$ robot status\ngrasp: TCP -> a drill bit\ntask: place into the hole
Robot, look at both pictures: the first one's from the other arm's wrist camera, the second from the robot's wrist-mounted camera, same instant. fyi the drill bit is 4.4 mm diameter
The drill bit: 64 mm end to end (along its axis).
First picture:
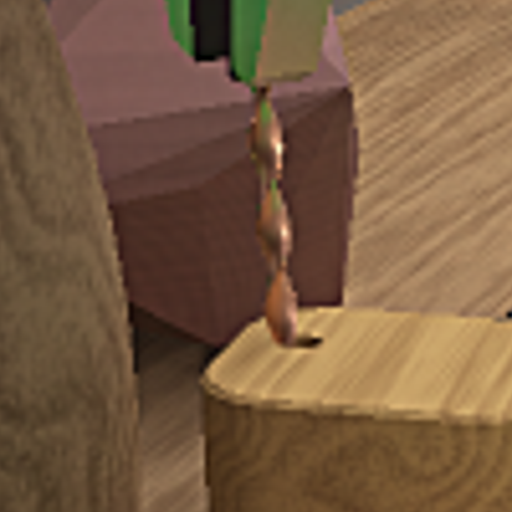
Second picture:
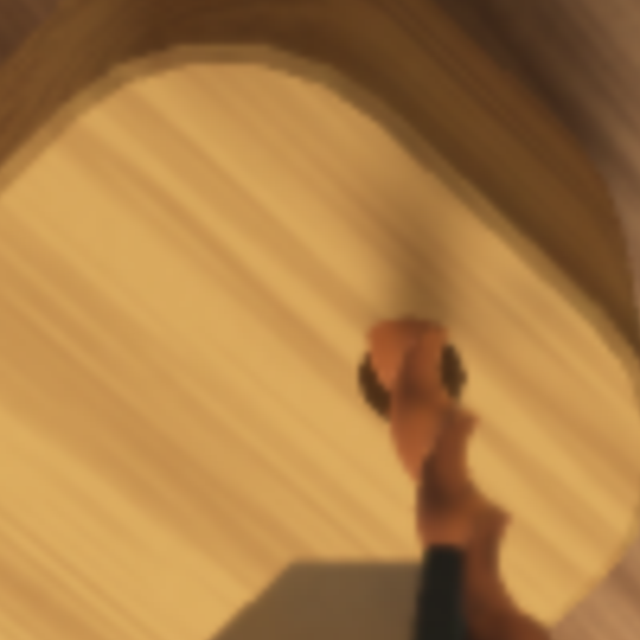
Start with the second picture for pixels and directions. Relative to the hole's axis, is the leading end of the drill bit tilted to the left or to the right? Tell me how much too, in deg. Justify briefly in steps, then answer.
Leading end at [407, 335]
30 mm back along its center line: [485, 596]
If it were straight, that would be at [411, 601]
The difference has a component of 73.8 px to the right
At about 22.75 px/mm, that's 73.8 / 22.75 = 3.2 mm
Its back end leans asin(3.2 / 30) = 6° that way, so its leading end points to the left
=> 6° left

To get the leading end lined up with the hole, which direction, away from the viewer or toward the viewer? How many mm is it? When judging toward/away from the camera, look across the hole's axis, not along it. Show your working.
The second picture: leading end at [407, 335], hole at [412, 377]
The first picture: leading end at [283, 343], hole at [300, 342]
Let g be the gap along the axis, d the offset away from the second picture's camera, and s the offset to the right in the second picture
s ≈ -0.2 mm
In the second picture it looks -2.2 mm out along the axis: 0.4 g + 0.92 d = -2.2
In the first picture it looks -0.1 mm out along the axis: 0.95 g + 0.15 d + 0.28 s = -0.1
Solving: g = 0.4 mm, d = -2.5 mm
=> 2.5 mm away

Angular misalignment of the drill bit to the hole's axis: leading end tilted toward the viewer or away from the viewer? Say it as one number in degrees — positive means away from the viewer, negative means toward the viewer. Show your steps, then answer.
If it were straight, the drill bit would be seen about 23° from end-on
It's seen about 23° from end-on
Its back end leans 23 - 23 = 0°
=> 0
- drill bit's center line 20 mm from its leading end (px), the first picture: [270, 192]
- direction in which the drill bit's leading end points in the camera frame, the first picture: [0.07, 0.93, 0.36]
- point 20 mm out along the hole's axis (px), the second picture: [414, 547]
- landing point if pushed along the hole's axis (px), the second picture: [407, 332]
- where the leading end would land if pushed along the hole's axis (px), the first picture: [283, 346]
